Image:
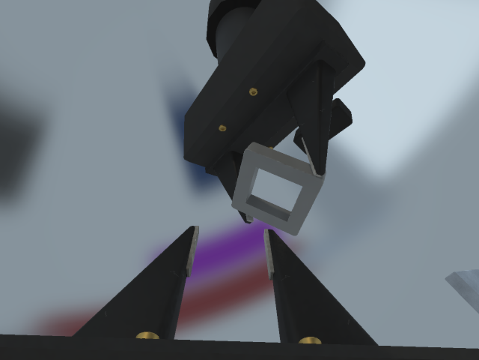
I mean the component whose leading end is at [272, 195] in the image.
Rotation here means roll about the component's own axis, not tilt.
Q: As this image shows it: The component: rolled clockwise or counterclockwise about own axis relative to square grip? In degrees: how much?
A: counterclockwise, 27°
